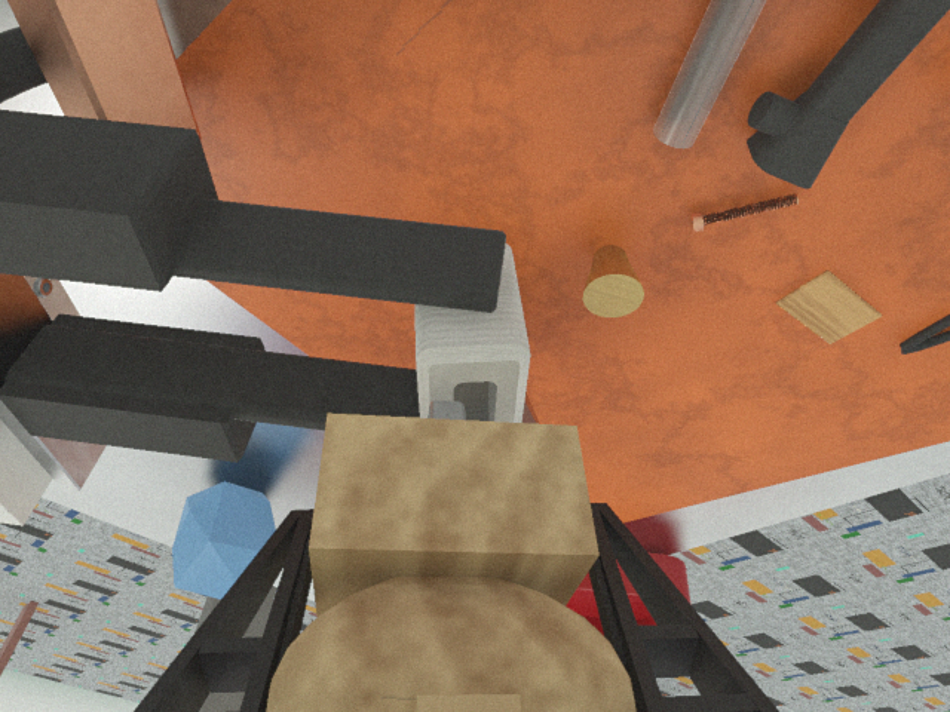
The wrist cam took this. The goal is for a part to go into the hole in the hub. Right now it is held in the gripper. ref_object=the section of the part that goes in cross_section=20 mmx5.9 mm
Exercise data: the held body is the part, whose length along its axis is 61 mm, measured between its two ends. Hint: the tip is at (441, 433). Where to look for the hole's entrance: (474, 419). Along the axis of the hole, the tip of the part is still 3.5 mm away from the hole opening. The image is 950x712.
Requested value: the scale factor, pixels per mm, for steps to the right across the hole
5.5
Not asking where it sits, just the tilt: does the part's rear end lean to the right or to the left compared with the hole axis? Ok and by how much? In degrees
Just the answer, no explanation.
2.3 degrees left
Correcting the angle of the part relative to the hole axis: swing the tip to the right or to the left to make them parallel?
Left
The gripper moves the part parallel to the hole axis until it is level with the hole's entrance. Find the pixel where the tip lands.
(440, 417)
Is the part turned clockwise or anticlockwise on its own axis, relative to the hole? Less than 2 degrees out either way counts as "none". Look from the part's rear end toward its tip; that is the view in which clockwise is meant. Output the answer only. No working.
Clockwise
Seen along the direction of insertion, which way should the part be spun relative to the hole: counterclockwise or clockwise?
It should be spun counterclockwise.
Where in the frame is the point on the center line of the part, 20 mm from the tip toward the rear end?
(442, 540)
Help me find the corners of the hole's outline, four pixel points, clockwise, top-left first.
(453, 383), (497, 380), (492, 450), (453, 452)
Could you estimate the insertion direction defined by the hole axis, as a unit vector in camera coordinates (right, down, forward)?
[-0.08, -0.75, 0.66]
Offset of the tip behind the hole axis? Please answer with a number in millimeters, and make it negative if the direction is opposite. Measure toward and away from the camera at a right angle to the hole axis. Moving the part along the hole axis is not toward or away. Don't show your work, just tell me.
-1.4
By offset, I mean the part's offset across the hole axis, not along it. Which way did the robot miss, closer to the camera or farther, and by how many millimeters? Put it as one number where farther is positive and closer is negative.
-1.4 mm
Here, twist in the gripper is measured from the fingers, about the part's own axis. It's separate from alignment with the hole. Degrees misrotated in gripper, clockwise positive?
+6.7°
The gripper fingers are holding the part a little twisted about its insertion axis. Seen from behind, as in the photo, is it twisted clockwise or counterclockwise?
Clockwise
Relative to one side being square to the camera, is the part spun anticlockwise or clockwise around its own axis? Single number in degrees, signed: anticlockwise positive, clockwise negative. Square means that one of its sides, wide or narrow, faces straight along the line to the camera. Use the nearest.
-5.9
